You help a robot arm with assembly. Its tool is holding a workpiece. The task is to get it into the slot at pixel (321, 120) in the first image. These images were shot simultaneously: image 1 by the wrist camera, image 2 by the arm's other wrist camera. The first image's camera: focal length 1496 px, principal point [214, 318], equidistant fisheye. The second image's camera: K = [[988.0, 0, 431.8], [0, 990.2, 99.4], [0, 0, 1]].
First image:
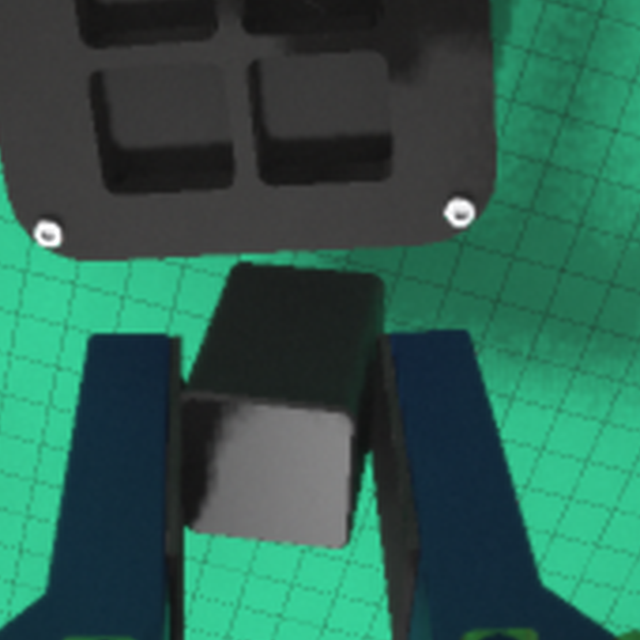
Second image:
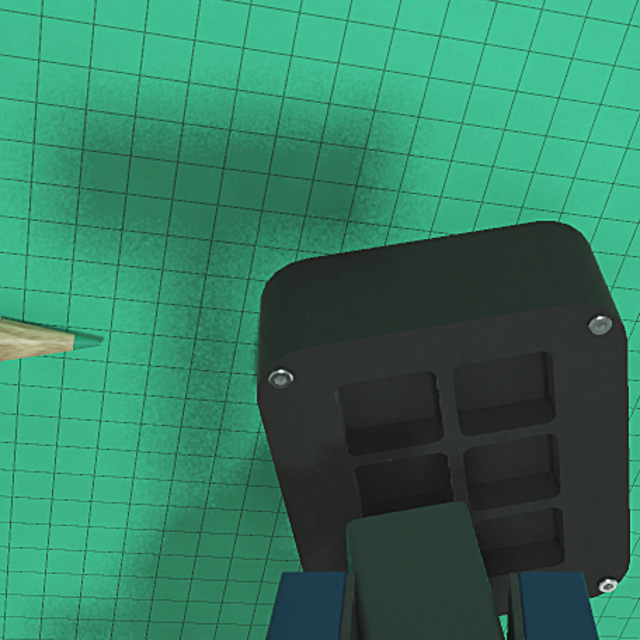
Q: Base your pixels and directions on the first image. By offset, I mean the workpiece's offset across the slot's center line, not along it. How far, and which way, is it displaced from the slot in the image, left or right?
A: 1.4 mm right
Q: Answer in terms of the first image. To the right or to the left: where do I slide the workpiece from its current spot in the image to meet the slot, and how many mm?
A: To the left, 1.4 mm
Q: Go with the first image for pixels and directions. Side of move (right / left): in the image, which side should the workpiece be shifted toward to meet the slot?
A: Left
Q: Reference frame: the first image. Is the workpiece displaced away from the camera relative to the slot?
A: Yes
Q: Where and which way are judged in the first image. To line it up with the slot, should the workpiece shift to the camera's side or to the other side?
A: the camera's side
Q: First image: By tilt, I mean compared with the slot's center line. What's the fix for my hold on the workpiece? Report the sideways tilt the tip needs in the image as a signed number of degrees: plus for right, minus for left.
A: -4.9°
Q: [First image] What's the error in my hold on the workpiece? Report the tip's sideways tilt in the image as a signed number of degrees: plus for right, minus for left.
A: 4.9°
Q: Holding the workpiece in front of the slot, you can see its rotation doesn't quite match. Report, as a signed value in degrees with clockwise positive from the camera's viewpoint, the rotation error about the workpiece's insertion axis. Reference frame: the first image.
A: +6.1 degrees
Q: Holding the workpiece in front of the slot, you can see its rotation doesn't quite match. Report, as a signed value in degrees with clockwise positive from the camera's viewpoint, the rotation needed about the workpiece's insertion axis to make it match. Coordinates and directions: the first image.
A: -6.1 degrees
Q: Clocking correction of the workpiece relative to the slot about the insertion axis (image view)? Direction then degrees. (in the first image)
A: CCW 6.1 deg
